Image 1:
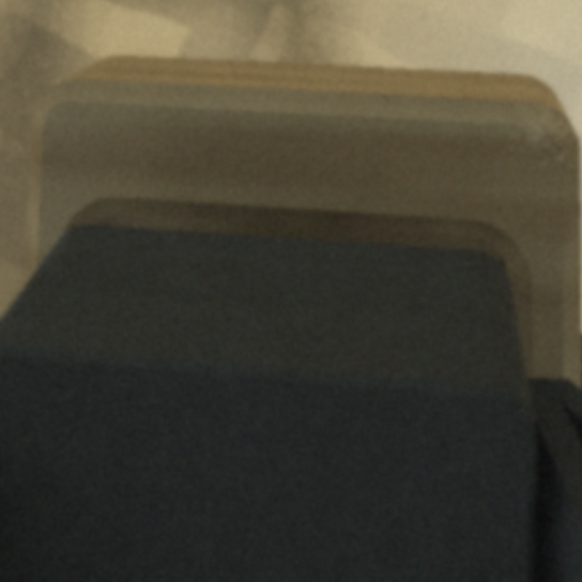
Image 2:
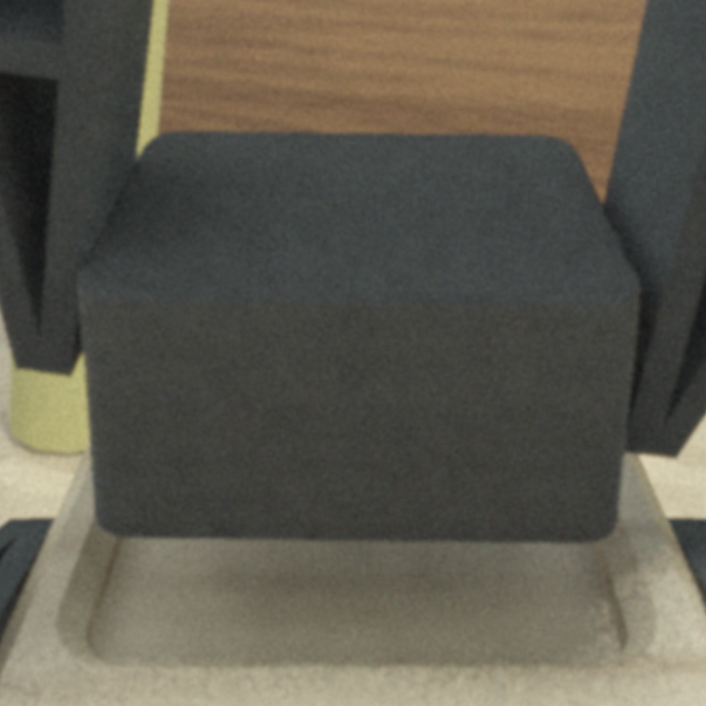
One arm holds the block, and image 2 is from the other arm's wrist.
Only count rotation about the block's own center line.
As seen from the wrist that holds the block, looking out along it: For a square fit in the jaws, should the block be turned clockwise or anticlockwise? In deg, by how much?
1° clockwise
